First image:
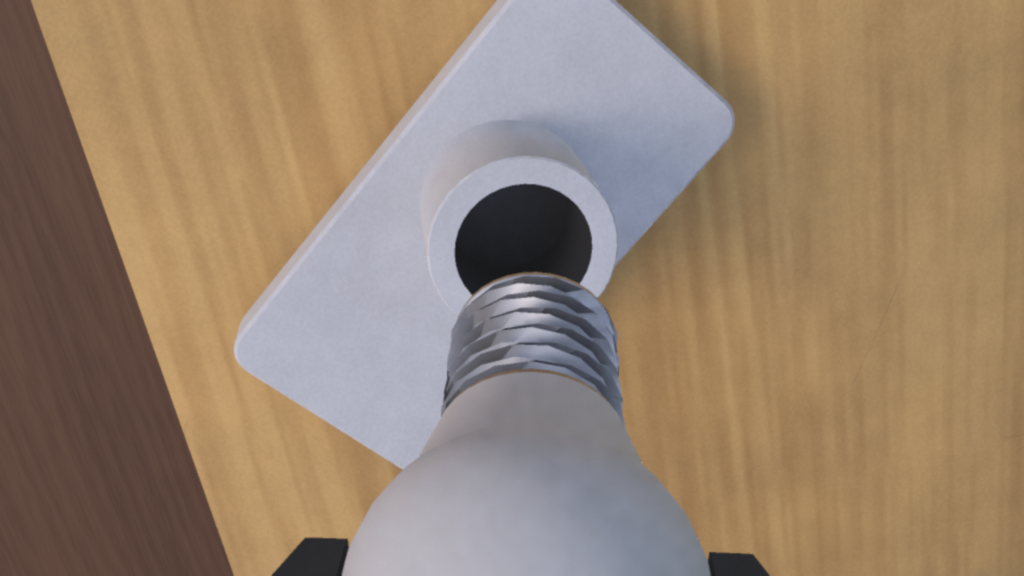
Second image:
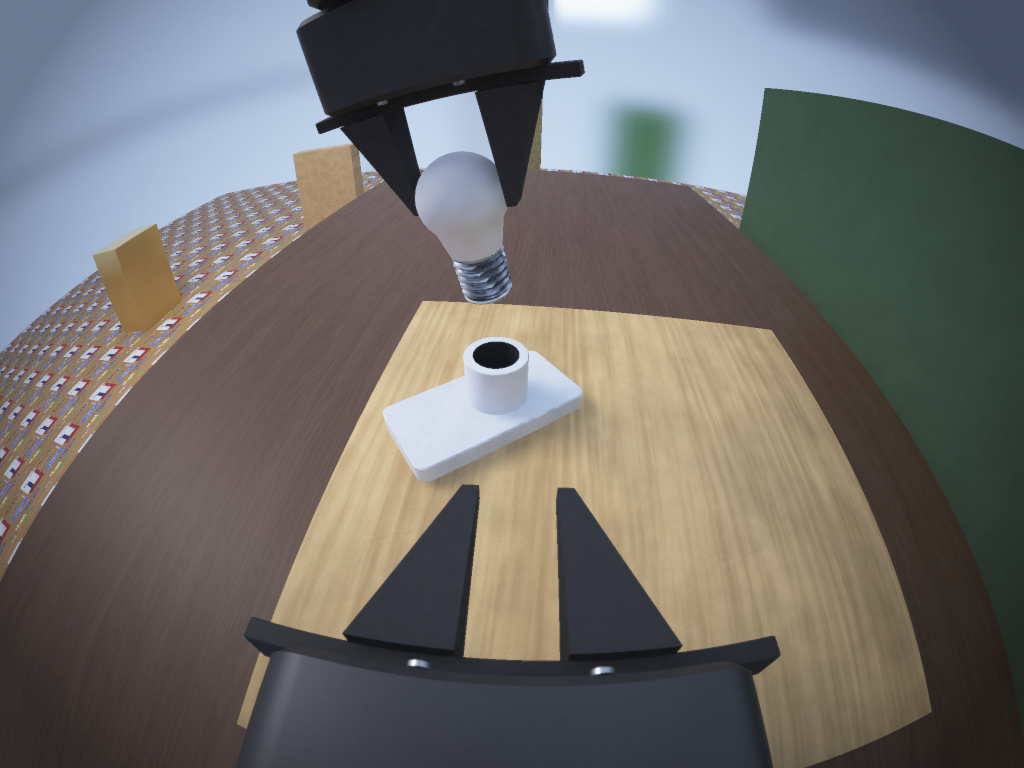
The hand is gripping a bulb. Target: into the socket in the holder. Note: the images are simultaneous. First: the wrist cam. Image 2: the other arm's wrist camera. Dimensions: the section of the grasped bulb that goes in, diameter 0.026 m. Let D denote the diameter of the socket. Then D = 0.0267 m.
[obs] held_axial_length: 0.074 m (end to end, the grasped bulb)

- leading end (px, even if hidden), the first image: (534, 338)
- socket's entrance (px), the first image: (523, 250)
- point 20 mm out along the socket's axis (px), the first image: (539, 290)
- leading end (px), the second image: (488, 291)
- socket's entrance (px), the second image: (496, 354)
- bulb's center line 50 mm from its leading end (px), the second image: (463, 202)
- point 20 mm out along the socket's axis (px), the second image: (495, 324)
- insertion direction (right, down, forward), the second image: [-0.01, 0.77, 0.64]
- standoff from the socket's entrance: 39.4 mm
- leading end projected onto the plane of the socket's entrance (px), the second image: (489, 353)
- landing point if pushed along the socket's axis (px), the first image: (504, 250)
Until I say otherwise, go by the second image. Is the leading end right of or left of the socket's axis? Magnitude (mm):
left, 3.5 mm
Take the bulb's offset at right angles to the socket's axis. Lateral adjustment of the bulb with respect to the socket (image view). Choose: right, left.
Right
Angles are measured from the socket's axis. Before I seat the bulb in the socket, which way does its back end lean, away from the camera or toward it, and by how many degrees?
Toward the camera, by 6 degrees.
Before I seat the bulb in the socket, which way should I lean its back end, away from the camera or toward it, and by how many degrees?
Away from the camera, by 6 degrees.
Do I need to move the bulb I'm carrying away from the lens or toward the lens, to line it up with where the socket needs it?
I need to move it toward the lens.
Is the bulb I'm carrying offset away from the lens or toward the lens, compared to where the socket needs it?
It's offset away from the lens.
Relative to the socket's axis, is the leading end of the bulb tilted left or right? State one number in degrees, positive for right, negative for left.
12
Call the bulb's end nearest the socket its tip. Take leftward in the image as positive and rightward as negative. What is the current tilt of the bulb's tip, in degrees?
-12°
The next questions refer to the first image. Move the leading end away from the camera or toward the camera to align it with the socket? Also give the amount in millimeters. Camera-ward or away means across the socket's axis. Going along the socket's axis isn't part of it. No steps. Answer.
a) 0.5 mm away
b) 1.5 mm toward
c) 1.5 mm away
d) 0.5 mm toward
c
